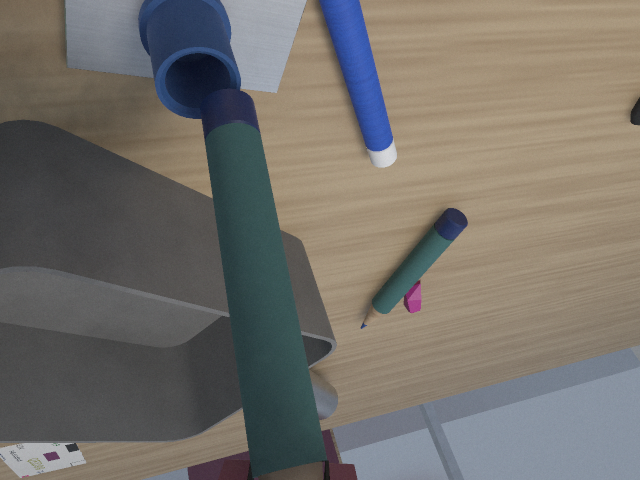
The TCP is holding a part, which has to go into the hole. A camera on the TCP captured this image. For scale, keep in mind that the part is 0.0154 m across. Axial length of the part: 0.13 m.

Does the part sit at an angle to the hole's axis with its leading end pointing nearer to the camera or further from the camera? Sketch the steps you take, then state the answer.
Leading end at (227, 105)
50 mm back along its center line: (254, 262)
If it were straight, that would be at (266, 242)
The difference has a component of 18.5 px further from the camera
At about 2.38 px/mm, that's 18.5 / 2.38 = 7.8 mm
Its back end leans asin(7.8 / 50) = 9° that way, so its leading end points nearer to the camera
So: nearer
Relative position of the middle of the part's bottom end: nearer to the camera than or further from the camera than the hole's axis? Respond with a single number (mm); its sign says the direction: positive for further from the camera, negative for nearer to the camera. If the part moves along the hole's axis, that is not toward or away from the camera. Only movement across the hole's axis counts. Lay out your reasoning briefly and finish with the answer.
Leading end at (227, 105), hole at (199, 85)
Gap along the axis ≈ 4.1 mm
Pushed straight in, it lands at (224, 96)
Its miss has a component of 16.7 px further from the camera
Scale that way ≈ 2.95 px/mm
Offset = 16.7 / 2.95 = 5.7 mm
So: 5.7
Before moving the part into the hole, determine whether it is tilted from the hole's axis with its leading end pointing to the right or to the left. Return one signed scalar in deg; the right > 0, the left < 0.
4
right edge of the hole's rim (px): (230, 78)
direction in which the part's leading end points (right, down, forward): [-0.21, -0.88, 0.43]
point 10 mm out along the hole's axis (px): (204, 107)
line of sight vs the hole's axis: 36°
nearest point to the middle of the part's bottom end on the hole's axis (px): (201, 94)
